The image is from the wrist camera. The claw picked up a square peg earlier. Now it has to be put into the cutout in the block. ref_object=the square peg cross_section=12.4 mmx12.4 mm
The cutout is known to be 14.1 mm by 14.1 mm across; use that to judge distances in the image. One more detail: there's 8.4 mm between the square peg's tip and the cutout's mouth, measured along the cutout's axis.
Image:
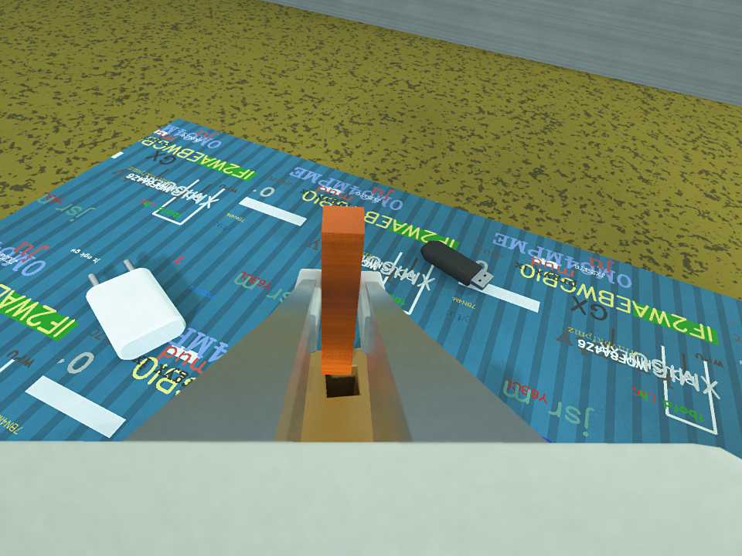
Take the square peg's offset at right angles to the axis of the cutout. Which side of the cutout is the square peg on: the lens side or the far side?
the far side
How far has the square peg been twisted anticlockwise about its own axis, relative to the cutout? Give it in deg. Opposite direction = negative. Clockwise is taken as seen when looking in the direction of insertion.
-6
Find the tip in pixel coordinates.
[336, 361]
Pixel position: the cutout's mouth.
[342, 380]
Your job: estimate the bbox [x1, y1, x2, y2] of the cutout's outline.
[324, 365, 359, 397]
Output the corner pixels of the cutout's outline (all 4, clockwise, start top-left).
[324, 367], [356, 365], [359, 394], [326, 397]
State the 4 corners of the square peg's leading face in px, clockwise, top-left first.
[322, 349], [351, 350], [350, 374], [321, 374]
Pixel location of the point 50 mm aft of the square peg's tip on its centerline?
[340, 283]
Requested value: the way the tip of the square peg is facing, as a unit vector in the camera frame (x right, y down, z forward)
[-0.09, 0.68, 0.73]
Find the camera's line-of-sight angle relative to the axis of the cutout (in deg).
29°
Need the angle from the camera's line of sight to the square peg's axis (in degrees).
32°
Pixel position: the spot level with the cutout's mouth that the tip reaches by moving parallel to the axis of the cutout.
[336, 372]
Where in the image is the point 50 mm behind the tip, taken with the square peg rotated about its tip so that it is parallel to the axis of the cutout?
[340, 283]
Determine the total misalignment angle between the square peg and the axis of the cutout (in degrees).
0°
